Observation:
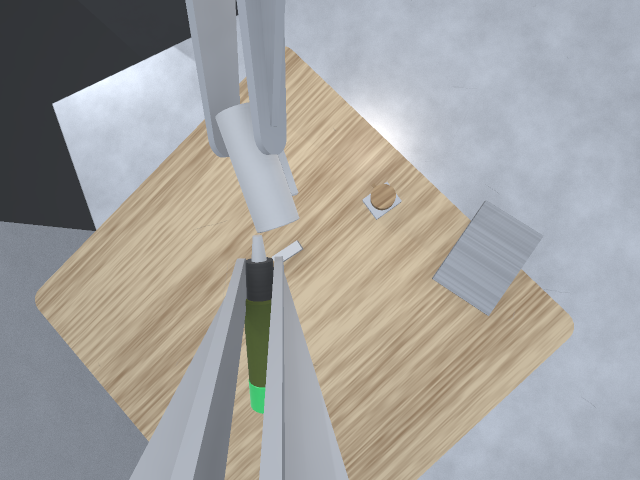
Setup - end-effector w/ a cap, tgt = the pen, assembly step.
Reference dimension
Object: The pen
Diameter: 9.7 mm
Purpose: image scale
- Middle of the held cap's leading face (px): (278, 225)
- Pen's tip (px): (257, 235)
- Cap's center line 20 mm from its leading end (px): (257, 166)
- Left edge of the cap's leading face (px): (257, 233)
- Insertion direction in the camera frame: [0.04, 0.98, 0.20]
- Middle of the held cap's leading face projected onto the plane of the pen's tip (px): (279, 232)
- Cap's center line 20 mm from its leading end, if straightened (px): (274, 162)
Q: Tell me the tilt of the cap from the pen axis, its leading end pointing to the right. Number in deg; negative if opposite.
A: 16
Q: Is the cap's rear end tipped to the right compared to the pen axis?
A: No
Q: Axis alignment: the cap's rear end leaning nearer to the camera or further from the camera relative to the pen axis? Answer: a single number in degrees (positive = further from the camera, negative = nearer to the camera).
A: 5
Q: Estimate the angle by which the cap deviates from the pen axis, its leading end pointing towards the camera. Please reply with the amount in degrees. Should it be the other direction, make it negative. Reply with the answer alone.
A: 5
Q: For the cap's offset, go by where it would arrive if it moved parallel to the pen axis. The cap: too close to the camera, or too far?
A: Too far
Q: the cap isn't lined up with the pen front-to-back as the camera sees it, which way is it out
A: back, away from the camera
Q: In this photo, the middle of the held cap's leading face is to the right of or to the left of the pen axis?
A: Right
